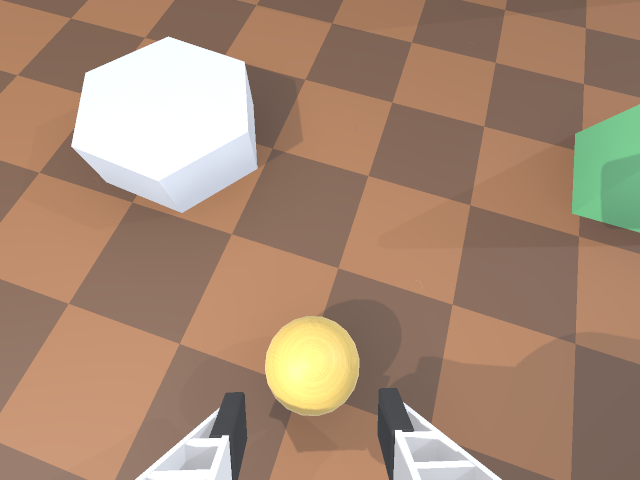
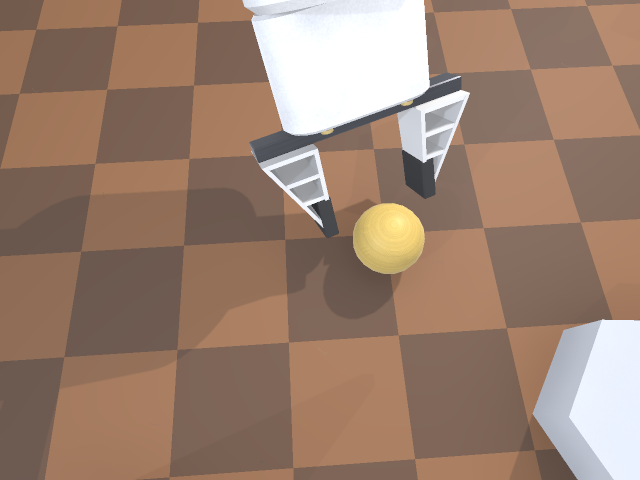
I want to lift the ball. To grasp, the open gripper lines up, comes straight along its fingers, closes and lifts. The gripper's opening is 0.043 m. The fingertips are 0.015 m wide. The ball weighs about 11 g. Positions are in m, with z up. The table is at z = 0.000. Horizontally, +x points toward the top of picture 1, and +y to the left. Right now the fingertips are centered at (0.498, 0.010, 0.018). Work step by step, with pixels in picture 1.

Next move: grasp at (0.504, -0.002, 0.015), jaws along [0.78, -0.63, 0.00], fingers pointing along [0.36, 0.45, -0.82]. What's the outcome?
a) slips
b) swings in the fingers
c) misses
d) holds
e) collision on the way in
Open fingertips: (307, 450) and (383, 343)
Their height above the table: 0.015 m
Way in: clear.
The fingers overlap it by 0.007 m from their tips.
They meet a corner or a slope.
That's too steep for friction to hold.
Answer: a
